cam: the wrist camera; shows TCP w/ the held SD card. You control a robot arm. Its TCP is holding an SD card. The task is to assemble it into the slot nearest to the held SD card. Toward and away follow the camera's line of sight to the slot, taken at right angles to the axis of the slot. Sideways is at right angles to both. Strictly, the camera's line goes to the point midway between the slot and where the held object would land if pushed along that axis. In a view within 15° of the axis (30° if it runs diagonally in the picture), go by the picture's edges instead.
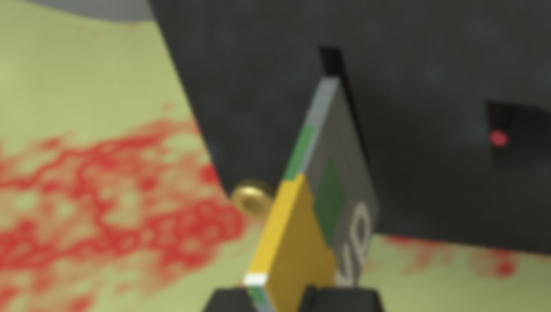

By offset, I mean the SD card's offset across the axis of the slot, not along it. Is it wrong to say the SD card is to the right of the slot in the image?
No
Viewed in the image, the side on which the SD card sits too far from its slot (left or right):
Right
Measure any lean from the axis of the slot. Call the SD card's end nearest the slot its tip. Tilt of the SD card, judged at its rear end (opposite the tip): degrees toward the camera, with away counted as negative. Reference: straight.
4°
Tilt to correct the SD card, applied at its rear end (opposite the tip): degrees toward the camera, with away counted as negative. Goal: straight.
-4°
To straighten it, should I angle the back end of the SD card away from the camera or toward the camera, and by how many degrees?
Away from the camera, 4 degrees
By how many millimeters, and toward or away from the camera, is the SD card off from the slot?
1.8 mm away from the camera.
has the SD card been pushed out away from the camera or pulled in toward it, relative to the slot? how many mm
pushed out away from the camera, 1.8 mm
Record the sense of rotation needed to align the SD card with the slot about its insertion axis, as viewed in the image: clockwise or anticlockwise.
clockwise
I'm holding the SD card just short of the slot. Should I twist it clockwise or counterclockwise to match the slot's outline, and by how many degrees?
Clockwise, 3 degrees.
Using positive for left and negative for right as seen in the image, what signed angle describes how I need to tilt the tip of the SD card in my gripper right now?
-6°
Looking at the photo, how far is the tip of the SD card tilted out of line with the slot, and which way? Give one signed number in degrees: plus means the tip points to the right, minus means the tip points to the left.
-6°
